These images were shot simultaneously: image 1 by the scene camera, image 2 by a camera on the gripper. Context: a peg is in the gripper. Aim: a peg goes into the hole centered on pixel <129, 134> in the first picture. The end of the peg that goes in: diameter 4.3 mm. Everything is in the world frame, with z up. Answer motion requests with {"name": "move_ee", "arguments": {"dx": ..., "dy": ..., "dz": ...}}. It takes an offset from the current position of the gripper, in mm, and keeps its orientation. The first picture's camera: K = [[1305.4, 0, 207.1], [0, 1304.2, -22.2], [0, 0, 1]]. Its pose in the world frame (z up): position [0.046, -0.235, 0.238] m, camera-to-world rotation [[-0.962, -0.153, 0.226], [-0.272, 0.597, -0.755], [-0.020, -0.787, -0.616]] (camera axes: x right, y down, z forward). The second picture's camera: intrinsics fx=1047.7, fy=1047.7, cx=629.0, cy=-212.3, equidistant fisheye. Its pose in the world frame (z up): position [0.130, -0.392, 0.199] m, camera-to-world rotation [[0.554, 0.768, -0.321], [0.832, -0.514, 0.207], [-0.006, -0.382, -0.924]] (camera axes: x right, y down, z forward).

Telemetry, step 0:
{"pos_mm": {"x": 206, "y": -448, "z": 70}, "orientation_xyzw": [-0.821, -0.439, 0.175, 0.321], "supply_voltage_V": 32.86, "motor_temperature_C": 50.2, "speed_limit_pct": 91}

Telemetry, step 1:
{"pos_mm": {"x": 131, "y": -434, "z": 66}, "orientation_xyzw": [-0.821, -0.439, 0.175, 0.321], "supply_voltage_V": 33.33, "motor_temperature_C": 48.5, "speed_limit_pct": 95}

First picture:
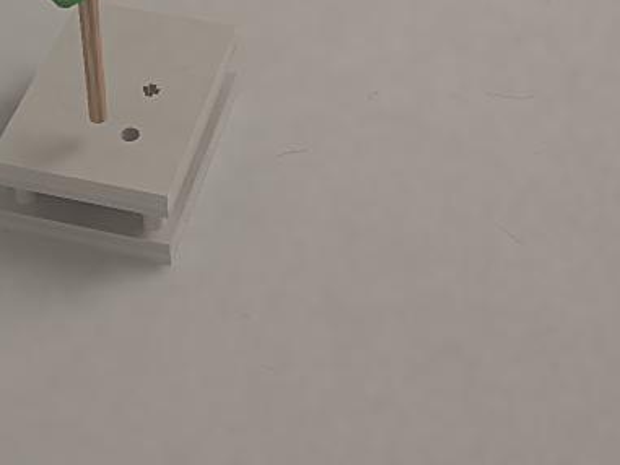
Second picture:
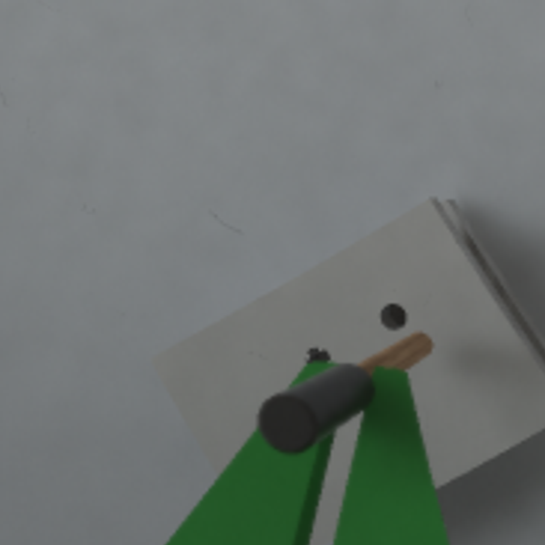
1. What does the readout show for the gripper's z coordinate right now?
66
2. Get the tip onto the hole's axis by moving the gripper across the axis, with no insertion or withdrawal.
{"name": "move_ee", "arguments": {"dx": -6, "dy": -3, "dz": 0}}
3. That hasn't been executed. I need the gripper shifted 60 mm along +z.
{"name": "move_ee", "arguments": {"dx": 0, "dy": 0, "dz": 60}}
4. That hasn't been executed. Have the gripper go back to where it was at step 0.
{"name": "move_ee", "arguments": {"dx": 75, "dy": -14, "dz": 4}}
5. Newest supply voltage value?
33.33 V
